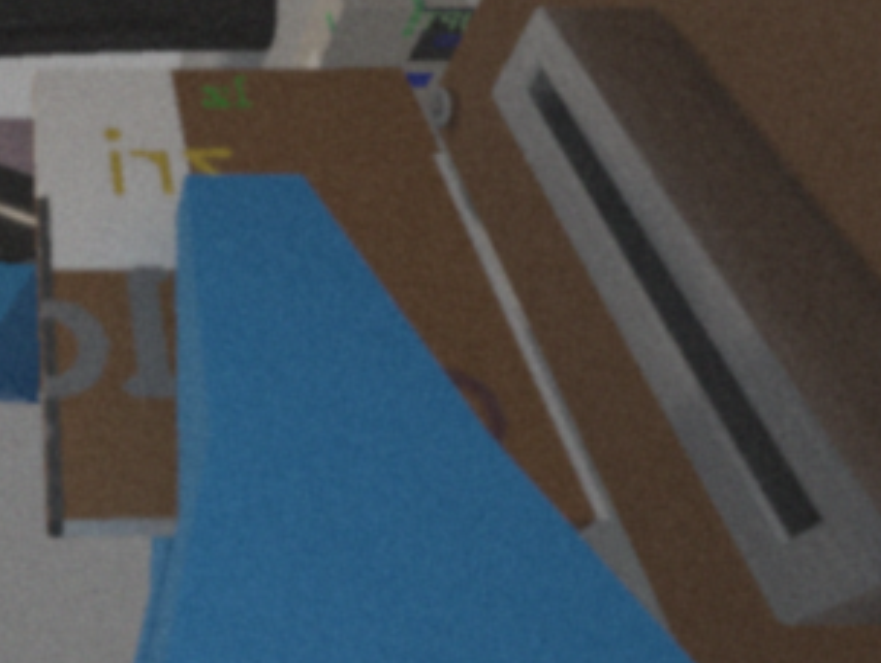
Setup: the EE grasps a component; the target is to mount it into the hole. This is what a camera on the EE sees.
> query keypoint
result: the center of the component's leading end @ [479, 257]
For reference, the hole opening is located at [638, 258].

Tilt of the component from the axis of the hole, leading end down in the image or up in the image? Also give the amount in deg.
0°
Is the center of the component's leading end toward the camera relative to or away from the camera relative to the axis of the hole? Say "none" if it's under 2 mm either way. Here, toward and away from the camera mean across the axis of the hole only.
none
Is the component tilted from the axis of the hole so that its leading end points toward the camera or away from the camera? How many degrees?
0°
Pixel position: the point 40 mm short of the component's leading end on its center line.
[68, 258]
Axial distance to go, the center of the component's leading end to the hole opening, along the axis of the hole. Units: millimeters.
15.5 mm
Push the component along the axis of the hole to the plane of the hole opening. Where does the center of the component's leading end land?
[639, 257]
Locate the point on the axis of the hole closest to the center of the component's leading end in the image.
[478, 258]
